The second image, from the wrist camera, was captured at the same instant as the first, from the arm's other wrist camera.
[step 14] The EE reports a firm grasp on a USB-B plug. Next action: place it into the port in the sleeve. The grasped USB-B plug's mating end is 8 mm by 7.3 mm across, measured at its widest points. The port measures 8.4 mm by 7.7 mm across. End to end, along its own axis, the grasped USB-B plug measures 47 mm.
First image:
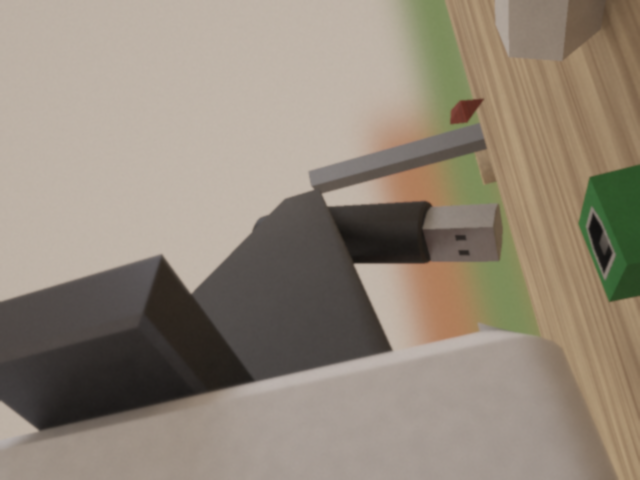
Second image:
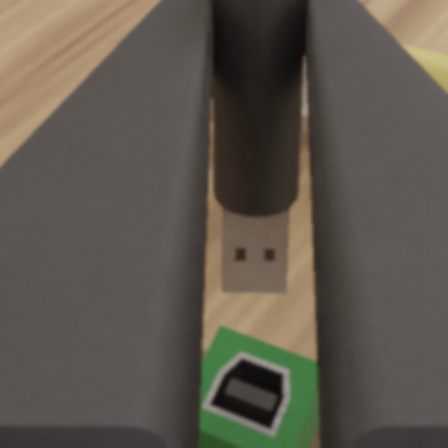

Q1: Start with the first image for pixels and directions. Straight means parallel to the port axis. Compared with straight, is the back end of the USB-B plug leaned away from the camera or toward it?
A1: Away from the camera

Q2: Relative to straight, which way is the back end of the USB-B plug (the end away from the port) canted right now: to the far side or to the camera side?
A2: Far side

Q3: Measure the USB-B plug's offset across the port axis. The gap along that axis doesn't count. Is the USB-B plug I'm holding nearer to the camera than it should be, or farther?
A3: It's farther than it should be.

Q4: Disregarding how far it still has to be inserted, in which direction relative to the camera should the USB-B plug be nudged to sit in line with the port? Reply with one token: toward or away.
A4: toward

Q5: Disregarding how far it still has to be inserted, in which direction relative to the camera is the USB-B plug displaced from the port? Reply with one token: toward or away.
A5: away

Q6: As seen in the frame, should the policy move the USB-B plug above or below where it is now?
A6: Below

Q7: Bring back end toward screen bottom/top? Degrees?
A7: Toward screen bottom, 12.4°

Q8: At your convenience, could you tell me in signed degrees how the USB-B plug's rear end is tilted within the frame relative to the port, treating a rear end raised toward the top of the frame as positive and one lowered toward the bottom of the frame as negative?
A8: +12.4°
